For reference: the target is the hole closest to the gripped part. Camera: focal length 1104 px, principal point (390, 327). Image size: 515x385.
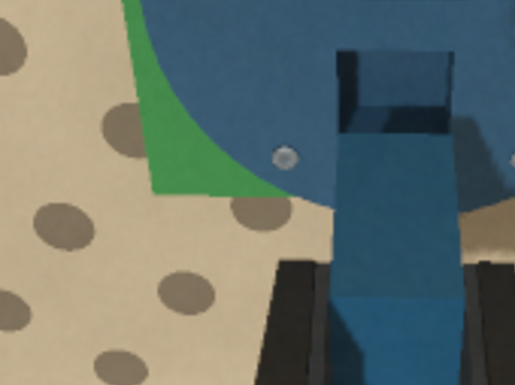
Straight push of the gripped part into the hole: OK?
Yes. It's lined up and straight, so slide it straight in.
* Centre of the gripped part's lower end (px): (394, 180)
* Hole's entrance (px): (394, 102)
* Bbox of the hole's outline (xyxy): [336, 49, 454, 151]
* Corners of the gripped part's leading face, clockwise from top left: (338, 133), (452, 134), (446, 225), (340, 224)
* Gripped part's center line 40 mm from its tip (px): (395, 338)
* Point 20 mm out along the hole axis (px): (395, 161)
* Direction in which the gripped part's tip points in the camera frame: [0.00, -0.67, 0.74]
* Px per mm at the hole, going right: 5.3
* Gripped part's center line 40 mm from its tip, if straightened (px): (395, 338)
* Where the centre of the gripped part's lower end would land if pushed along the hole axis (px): (393, 103)
